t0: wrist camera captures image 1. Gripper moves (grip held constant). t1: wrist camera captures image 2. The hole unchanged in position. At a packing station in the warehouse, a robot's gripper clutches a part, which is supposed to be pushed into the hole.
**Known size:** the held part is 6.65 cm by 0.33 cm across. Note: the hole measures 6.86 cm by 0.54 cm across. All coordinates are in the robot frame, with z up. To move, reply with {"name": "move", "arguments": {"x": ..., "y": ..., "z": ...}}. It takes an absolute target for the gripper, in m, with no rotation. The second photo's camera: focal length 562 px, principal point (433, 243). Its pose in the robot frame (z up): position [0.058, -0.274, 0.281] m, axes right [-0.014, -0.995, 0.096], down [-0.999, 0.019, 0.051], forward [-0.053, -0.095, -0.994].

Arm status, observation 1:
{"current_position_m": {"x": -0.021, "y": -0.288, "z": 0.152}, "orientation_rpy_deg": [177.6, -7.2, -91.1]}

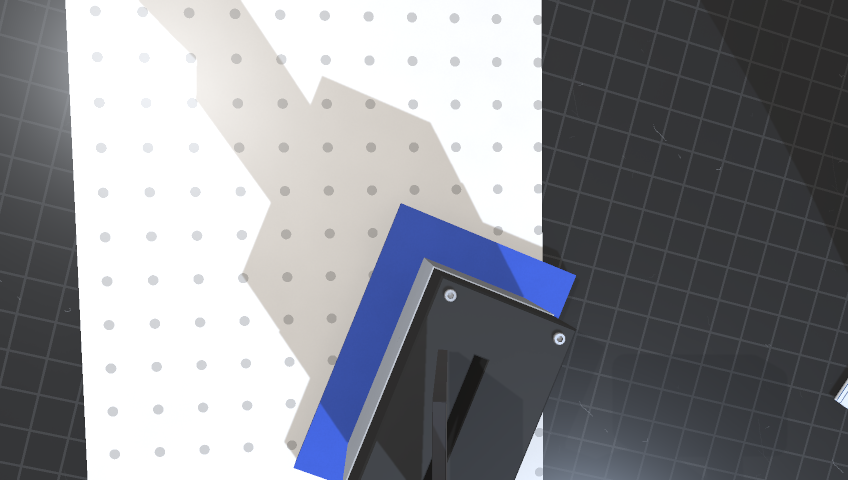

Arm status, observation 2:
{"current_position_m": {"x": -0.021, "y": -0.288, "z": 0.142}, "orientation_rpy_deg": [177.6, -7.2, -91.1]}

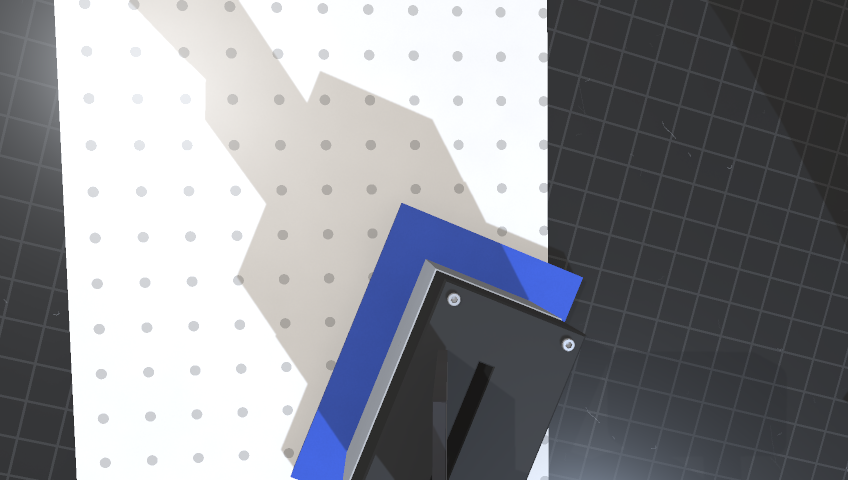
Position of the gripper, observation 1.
{"x": -0.021, "y": -0.288, "z": 0.152}
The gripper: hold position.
{"name": "move", "arguments": {"x": -0.021, "y": -0.288, "z": 0.142}}
